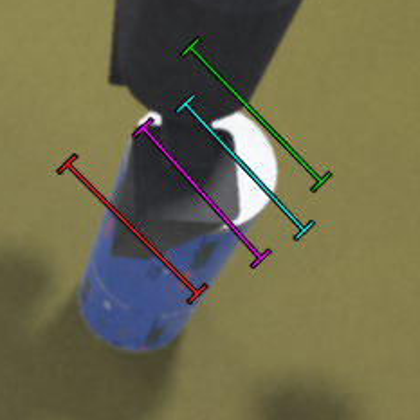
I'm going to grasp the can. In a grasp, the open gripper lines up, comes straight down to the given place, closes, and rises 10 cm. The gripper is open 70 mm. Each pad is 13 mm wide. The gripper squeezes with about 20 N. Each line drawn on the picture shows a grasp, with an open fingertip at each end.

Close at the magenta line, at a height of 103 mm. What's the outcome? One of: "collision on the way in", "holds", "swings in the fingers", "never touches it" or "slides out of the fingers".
holds
